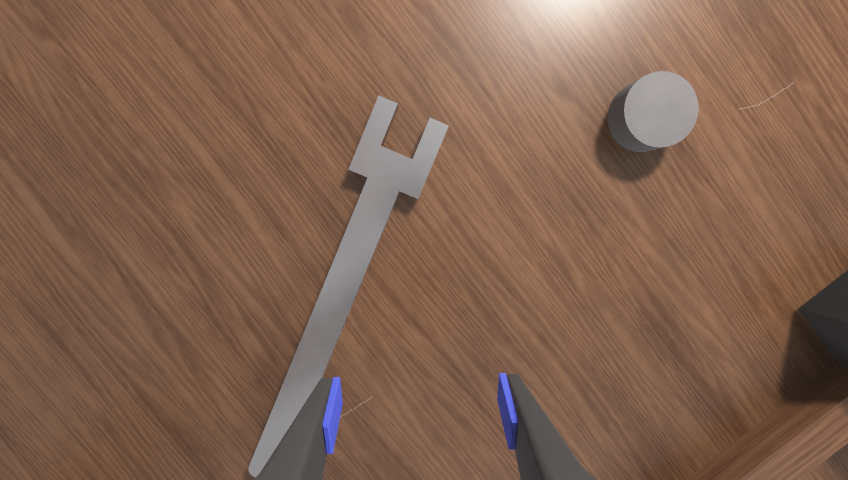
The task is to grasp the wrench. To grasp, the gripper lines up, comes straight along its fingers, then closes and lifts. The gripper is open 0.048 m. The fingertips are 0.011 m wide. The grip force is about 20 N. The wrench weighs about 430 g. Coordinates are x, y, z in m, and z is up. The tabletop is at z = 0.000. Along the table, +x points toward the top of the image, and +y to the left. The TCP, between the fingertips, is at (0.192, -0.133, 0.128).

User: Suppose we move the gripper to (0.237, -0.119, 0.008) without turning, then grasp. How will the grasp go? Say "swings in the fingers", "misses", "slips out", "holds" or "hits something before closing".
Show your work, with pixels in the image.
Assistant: Open fingertips: (351, 225) and (436, 224)
Their height above the table: 0.008 m
Way in: a finger hits the wrench at (350, 236).
Answer: hits something before closing
